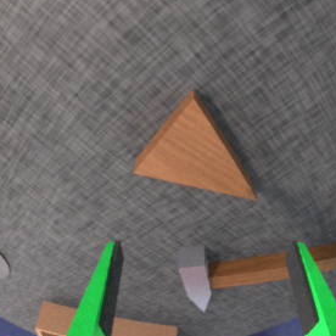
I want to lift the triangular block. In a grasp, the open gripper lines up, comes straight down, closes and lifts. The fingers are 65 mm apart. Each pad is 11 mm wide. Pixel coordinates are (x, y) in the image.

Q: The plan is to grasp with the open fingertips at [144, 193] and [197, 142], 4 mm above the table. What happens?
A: A finger hits the triangular block on the way in.
